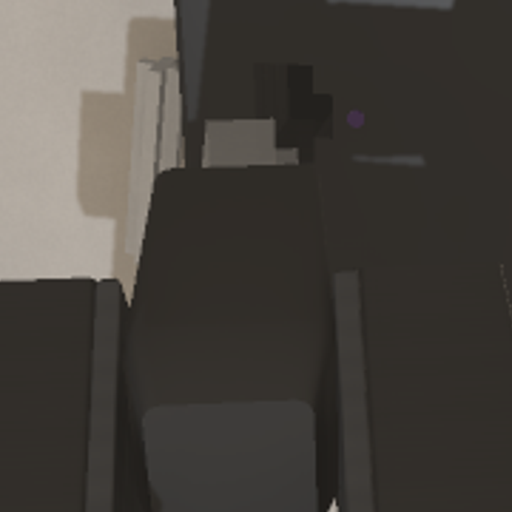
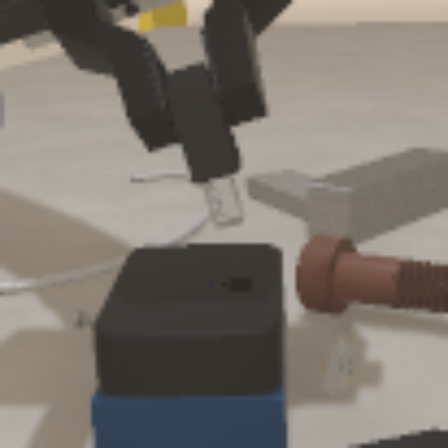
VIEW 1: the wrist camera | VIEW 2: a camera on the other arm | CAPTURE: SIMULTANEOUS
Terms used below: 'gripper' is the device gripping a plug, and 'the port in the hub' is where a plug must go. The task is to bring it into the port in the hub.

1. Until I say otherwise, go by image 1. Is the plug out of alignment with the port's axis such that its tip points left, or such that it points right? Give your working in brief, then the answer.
Tip at x=243, y=172
30 mm back along its center line: x=237, y=332
If it were straight, that would be at x=134, y=312
The difference has a component of 98.1 px right
At about 12.18 px/mm, that's 98.1 / 12.18 = 8.1 mm
Its back end leans asin(8.1 / 30) = 16° that way, so its tip points left
Final answer: left

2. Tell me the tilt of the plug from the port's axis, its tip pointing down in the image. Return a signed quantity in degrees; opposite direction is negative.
-3
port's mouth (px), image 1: x=284, y=113
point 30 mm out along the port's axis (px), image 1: x=203, y=217
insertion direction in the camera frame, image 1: [0.23, -0.39, 0.89]
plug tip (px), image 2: x=233, y=221
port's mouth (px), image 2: x=240, y=284
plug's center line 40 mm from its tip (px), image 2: x=192, y=93
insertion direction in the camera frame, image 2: [0.04, 0.94, 0.33]
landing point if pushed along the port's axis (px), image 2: x=236, y=285
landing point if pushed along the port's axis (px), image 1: x=293, y=107
